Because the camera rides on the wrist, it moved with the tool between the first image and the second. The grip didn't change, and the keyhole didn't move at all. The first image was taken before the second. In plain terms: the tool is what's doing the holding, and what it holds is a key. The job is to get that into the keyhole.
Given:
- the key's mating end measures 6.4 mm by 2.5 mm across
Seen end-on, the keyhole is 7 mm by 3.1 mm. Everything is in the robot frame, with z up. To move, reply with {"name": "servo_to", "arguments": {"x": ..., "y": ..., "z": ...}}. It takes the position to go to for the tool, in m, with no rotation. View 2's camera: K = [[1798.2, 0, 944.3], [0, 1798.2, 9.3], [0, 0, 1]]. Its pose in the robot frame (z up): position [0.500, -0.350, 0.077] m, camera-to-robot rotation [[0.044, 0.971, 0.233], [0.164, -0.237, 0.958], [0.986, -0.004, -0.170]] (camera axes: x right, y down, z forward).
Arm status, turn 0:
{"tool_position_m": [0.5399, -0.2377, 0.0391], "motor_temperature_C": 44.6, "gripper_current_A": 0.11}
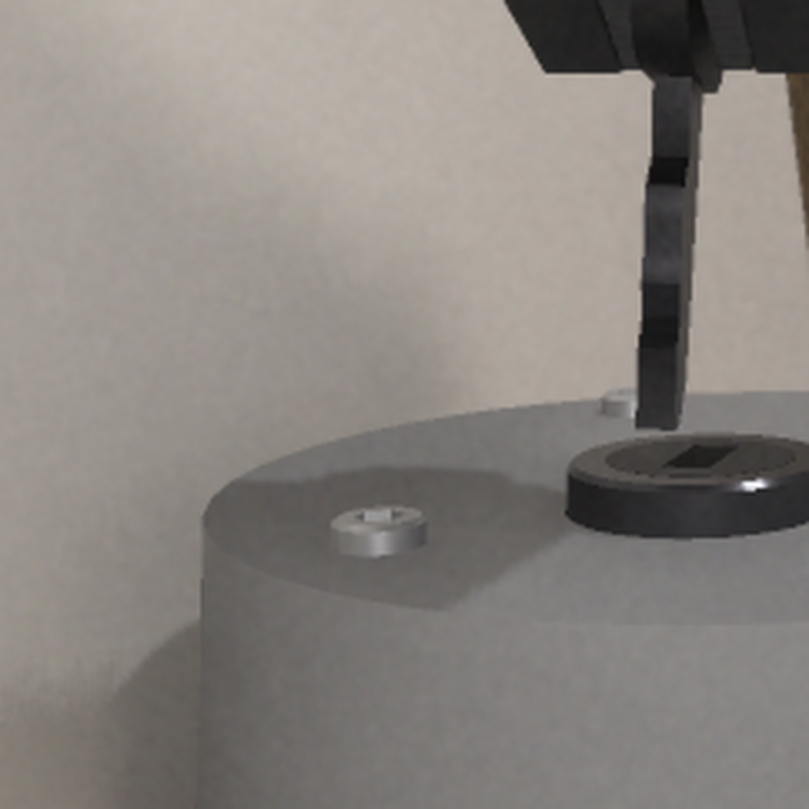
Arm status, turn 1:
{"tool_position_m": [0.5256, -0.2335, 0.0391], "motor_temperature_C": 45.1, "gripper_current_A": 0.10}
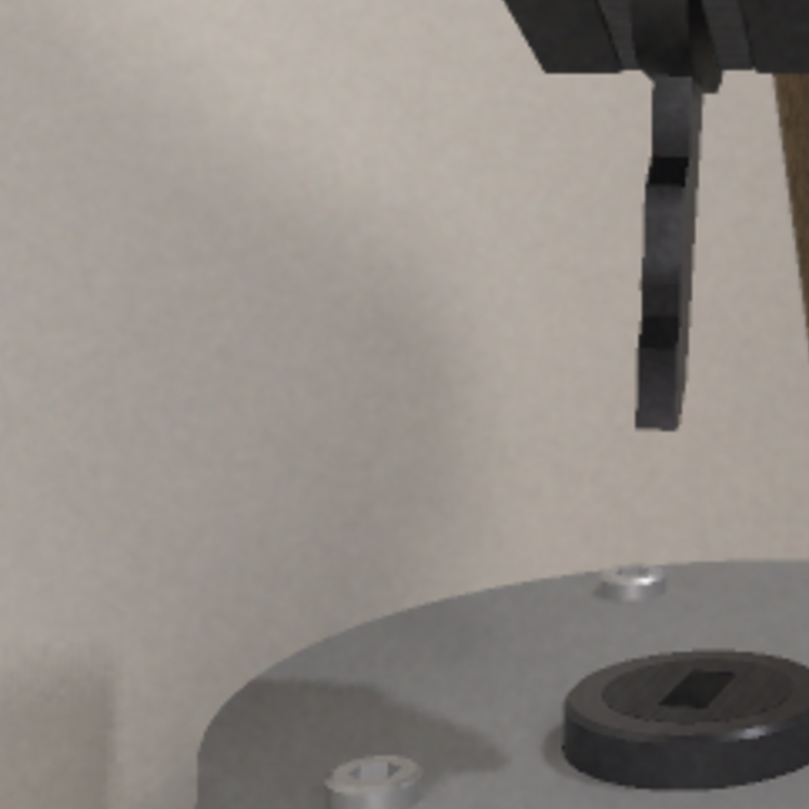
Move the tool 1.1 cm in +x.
{"name": "servo_to", "arguments": {"x": 0.5366, "y": -0.2335, "z": 0.0391}}
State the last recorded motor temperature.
45.1 C
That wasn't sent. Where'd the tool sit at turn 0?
[0.5399, -0.2377, 0.0391]
